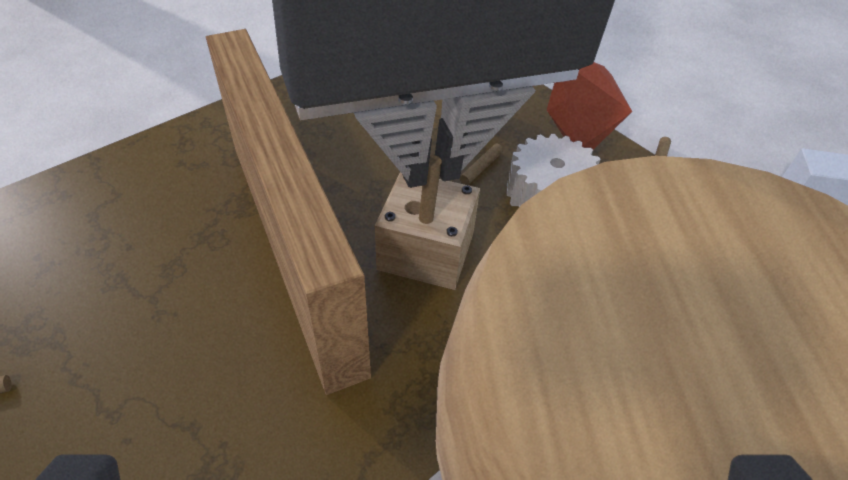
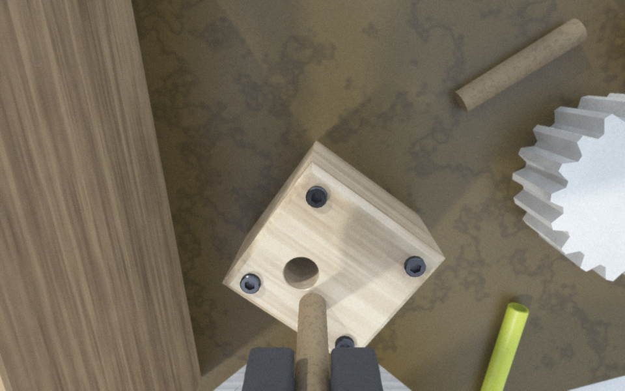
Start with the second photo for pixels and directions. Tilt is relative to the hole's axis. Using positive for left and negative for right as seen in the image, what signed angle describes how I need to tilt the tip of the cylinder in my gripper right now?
-3°
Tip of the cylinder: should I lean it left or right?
Right.
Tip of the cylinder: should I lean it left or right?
Right.
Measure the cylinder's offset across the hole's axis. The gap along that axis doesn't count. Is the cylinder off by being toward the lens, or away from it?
Away from the lens, 8.0 mm.
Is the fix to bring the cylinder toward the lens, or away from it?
Toward the lens, 8.0 mm.
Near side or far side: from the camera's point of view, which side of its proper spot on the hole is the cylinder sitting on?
Far side
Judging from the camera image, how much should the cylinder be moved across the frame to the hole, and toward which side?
3.6 mm toward the left
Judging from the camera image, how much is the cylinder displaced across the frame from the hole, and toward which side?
3.6 mm toward the right
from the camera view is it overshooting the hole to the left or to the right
to the right
